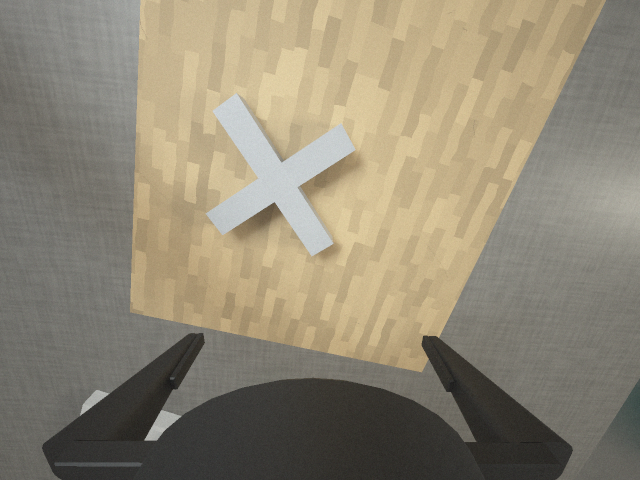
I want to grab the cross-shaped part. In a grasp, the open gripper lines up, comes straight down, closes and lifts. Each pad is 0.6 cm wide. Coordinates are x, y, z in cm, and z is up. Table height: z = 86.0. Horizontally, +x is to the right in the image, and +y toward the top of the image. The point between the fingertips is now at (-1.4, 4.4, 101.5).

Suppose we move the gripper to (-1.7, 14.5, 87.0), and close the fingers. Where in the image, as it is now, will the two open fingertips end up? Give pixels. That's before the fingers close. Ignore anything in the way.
(252, 127) and (368, 130)

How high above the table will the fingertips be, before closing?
1.0 cm

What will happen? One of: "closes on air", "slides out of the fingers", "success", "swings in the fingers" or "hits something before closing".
hits something before closing

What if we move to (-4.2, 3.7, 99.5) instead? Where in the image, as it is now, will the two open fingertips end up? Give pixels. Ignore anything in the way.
(169, 322) and (355, 324)

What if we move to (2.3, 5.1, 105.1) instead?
(268, 395) and (577, 397)

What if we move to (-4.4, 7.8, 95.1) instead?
(191, 226) and (345, 229)

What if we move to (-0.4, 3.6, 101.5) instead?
(228, 350) and (441, 353)

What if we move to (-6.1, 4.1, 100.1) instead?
(123, 323) and (320, 326)

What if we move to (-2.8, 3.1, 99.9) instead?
(193, 337) and (380, 339)

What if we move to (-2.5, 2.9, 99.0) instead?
(206, 329) and (383, 331)

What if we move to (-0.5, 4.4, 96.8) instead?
(249, 286) and (407, 289)
